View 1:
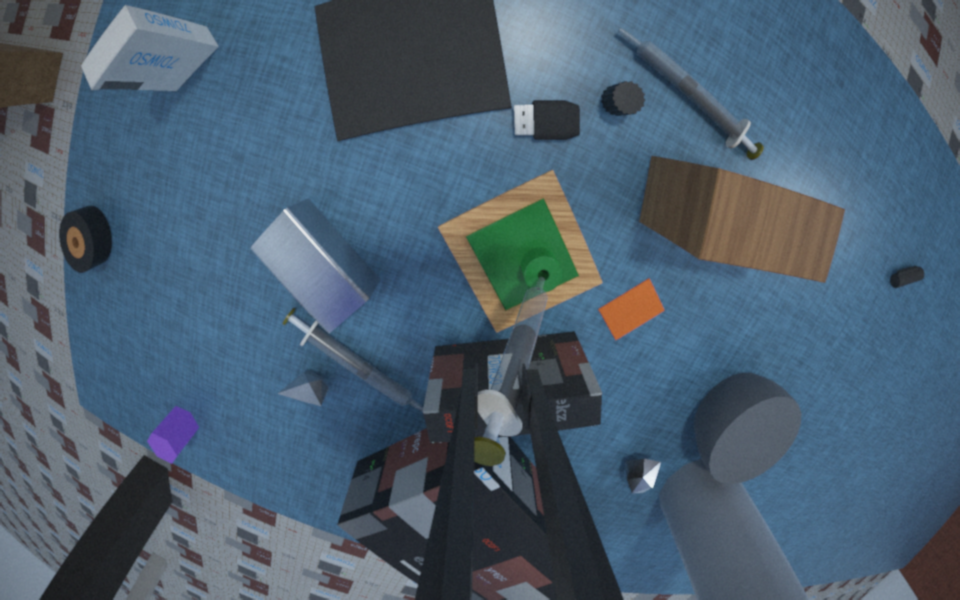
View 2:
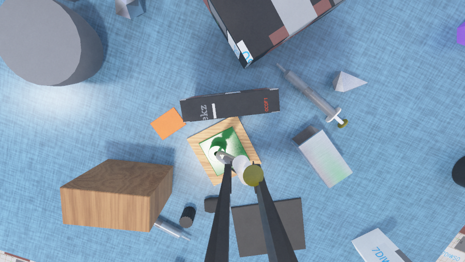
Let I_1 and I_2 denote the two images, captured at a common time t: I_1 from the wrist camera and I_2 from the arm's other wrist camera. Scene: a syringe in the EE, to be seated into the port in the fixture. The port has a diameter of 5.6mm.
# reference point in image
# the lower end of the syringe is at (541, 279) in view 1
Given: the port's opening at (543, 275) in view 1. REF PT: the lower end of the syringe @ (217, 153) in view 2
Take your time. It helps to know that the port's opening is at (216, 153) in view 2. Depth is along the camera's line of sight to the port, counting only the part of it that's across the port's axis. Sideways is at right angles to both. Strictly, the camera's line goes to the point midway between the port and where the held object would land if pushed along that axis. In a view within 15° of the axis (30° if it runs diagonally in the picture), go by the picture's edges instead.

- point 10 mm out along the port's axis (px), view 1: (546, 282)
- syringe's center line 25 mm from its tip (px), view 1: (532, 310)
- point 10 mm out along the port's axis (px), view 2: (215, 157)
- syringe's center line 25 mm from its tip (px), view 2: (223, 157)
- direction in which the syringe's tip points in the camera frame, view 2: [-0.28, -0.01, 0.96]
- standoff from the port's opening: 2.8 mm
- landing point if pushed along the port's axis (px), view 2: (217, 152)
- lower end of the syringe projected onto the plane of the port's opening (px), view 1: (540, 277)
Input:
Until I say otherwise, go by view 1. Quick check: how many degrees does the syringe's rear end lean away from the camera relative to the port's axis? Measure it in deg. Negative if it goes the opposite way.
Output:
+3.9
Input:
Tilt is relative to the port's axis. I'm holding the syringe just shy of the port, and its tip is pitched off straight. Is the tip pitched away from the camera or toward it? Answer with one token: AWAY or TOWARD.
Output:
TOWARD
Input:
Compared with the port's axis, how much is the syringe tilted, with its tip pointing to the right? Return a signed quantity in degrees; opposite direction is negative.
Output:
+19.7
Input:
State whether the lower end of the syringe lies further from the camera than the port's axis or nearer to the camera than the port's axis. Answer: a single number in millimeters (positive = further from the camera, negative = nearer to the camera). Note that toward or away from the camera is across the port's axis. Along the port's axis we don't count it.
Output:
+0.6
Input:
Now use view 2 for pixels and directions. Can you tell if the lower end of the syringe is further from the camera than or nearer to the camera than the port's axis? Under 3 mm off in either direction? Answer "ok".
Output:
ok
